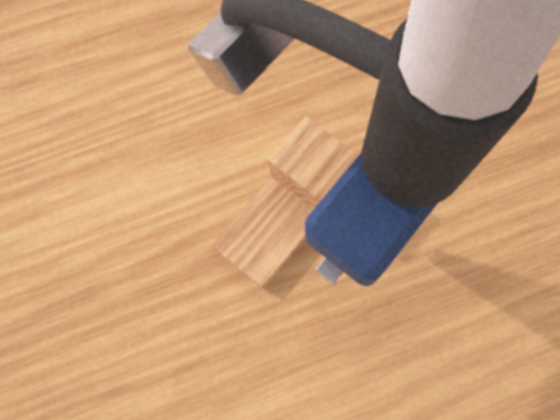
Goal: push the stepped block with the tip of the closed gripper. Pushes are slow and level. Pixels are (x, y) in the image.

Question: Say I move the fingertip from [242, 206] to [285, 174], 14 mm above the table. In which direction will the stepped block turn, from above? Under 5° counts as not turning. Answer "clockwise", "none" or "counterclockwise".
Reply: clockwise
